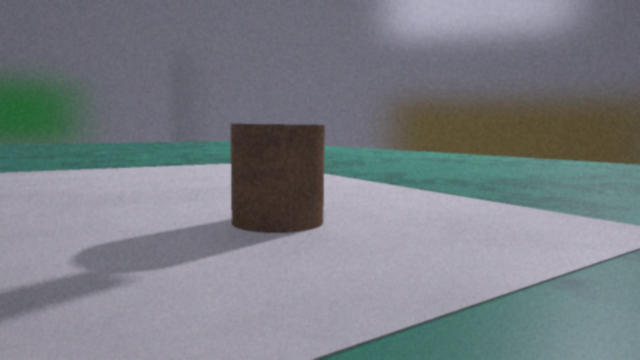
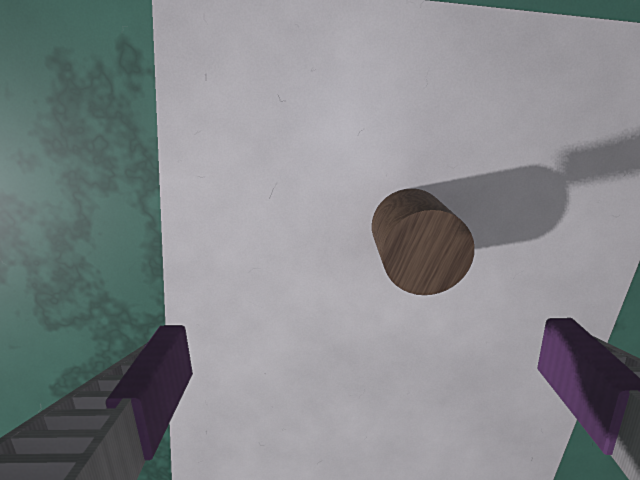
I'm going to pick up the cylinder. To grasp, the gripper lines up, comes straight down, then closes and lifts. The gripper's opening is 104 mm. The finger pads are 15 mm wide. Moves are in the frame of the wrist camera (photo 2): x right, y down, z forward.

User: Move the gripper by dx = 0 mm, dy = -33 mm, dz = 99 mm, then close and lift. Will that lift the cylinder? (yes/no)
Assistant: no

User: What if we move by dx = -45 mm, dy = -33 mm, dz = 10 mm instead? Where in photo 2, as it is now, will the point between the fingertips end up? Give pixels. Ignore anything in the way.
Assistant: [220, 235]

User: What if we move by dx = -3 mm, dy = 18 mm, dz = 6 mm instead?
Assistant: [352, 401]

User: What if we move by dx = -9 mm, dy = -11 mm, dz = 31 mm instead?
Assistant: [330, 295]

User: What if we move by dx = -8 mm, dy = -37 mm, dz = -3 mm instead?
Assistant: [338, 221]
